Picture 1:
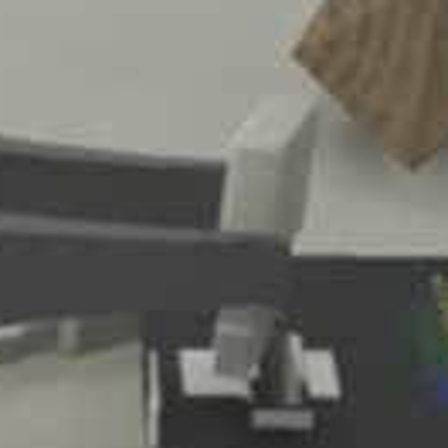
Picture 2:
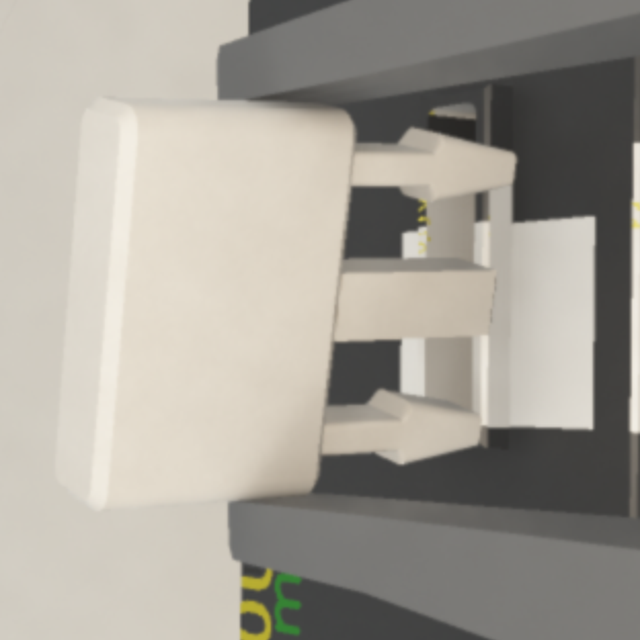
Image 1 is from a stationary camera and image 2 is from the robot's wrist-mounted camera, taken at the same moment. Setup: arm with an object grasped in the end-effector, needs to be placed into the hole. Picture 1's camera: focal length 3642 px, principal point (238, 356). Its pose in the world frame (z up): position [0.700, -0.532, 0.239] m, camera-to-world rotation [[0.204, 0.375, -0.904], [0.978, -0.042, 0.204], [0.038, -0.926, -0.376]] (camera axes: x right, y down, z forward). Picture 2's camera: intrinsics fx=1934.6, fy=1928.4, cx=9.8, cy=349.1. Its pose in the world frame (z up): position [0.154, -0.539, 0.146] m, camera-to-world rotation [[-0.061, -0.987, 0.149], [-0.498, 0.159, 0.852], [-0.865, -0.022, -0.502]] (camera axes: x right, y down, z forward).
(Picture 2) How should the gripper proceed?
Tilt the object's tail end 3.6 deg toward the top of the picture and 5.5 deg to the near side, pivoting on its leading end. Turn it 14.2 deg counterclockwise, as seen from its tail end. Shift the object 2 mm toward the top of the picture and 5 mm to the far side. Then guide it straight in.
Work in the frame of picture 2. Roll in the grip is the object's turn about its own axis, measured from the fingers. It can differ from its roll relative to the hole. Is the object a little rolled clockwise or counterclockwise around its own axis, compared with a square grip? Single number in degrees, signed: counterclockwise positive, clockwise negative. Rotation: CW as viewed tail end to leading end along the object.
-14.0
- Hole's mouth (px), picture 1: (276, 368)
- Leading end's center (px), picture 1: (244, 352)
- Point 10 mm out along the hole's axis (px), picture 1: (279, 309)
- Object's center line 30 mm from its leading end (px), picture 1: (270, 172)
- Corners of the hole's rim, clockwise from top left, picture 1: (251, 332), (290, 333), (303, 405), (262, 404)
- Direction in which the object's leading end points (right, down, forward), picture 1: [-0.14, 0.94, 0.32]
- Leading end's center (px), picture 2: (476, 295)
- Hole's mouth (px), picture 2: (449, 267)
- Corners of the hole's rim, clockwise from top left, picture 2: (427, 109), (476, 101), (472, 431), (423, 429)
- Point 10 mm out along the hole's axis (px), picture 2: (365, 262)
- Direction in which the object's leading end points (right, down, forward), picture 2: [0.91, -0.03, 0.41]
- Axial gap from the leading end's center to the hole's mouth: 1 mm
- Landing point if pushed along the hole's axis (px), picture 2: (488, 296)
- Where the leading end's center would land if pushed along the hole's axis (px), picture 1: (243, 360)
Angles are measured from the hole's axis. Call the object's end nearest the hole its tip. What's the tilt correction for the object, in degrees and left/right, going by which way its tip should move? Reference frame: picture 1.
5.5° right
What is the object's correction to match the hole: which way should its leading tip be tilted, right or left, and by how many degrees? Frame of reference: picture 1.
Right, 5.5 degrees
